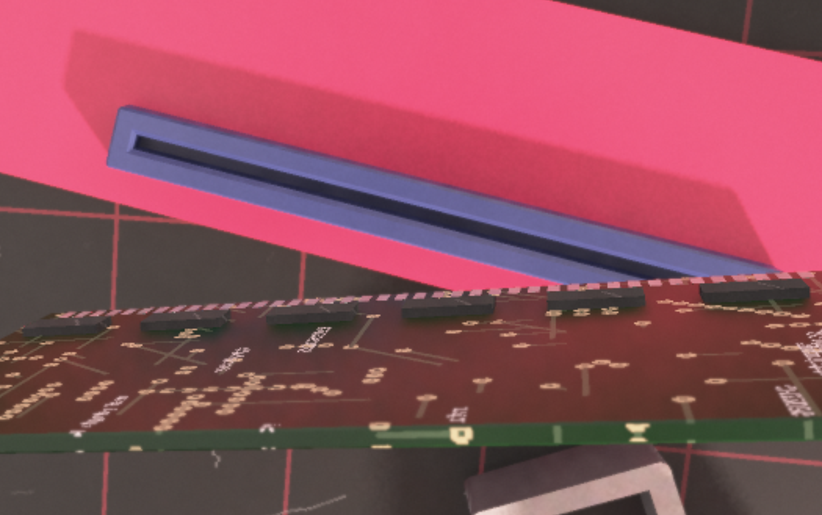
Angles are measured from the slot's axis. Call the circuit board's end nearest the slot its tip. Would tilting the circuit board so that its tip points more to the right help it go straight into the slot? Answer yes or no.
no

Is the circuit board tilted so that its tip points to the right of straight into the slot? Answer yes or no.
yes

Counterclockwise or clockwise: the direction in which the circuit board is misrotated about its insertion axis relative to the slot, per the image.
counterclockwise

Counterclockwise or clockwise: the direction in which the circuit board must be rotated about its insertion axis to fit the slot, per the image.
clockwise

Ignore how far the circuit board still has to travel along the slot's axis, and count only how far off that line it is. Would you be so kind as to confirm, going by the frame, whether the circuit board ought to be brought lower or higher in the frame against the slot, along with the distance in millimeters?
Higher, 5.0 mm

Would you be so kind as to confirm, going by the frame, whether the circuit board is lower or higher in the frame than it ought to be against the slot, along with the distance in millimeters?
Lower, 5.0 mm

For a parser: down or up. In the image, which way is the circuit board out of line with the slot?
down

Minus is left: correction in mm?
5.2 mm
